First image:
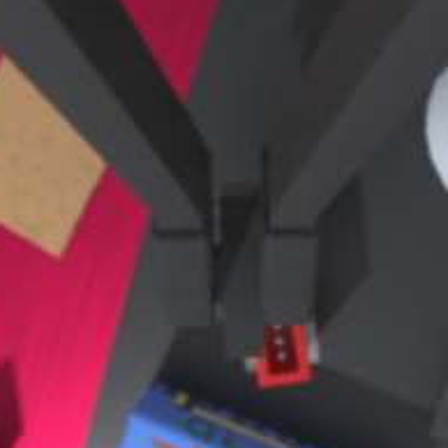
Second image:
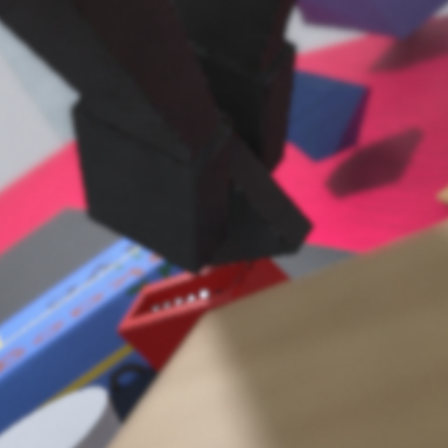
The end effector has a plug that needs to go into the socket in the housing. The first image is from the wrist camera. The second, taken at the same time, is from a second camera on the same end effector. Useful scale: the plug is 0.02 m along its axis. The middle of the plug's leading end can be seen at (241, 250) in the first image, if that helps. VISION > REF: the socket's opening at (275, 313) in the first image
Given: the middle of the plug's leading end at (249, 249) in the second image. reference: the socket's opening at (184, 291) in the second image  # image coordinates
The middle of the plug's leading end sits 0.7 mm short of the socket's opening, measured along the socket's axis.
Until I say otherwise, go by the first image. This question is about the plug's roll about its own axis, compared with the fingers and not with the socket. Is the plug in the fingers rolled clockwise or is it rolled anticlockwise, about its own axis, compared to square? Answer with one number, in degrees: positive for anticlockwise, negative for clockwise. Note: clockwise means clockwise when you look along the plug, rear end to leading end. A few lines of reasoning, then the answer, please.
Across its leading end, its midline runs from (225, 251) to (257, 250)
Square in the fingers, that would run from (225, 250) to (257, 250)
So it's rolled about 1° anticlockwise
Answer: 1
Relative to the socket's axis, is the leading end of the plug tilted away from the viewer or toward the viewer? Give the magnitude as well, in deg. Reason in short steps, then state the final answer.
If it were straight, the plug would be seen about 16° from end-on
It's seen about 14° from end-on
Its rear end leans 16 - 14 = 2° toward the viewer, so its leading end points away from the viewer
Answer: away, 2 degrees
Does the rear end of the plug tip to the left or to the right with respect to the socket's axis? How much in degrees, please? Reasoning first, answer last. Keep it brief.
Leading end at (241, 250)
10 mm back along its center line: (241, 264)
If it were straight, that would be at (242, 267)
The difference has a component of 0.3 px to the left
At about 6.18 px/mm, that's 0.3 / 6.18 = 0.0 mm
Its rear end leans asin(0.0 / 10) = 0° that way
Answer: 0 degrees
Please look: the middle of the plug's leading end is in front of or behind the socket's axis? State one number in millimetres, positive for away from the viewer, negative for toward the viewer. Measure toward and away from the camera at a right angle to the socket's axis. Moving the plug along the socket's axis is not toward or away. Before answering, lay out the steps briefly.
The first image: leading end at (241, 250), socket at (275, 313)
The second image: leading end at (249, 249), socket at (184, 291)
Let g be the gap along the axis, d the offset away from the first image's camera, and s the offset to the right in the first image
s ≈ -4.7 mm
In the first image it looks -11.6 mm out along the axis: 0.34 g + 0.94 d + 0.04 s = -11.6
In the second image it looks -2.3 mm out along the axis: 0.94 g + 0.3 d - 0.18 s = -2.3
Solving: g = 0.6 mm, d = -12.4 mm
Answer: -12.4
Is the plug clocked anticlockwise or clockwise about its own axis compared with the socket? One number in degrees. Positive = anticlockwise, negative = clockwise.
-7
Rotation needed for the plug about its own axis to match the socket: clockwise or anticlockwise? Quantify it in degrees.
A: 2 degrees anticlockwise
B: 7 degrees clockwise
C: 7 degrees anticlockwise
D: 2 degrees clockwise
C
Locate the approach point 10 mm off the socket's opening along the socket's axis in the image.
(278, 333)
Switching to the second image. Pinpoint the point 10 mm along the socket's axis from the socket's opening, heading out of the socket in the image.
(135, 244)
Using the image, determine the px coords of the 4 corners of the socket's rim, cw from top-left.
(145, 292), (246, 259), (228, 290), (127, 320)
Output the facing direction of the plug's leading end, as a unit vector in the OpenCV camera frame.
[0.64, 0.61, 0.46]
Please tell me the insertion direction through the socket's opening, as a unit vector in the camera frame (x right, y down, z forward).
[0.67, 0.60, 0.43]
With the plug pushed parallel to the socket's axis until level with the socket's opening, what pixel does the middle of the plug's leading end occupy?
(253, 252)
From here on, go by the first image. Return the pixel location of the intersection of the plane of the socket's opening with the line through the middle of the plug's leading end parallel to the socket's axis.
(240, 249)
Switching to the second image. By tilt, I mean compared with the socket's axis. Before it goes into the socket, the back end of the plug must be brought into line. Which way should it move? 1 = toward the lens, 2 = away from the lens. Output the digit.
2
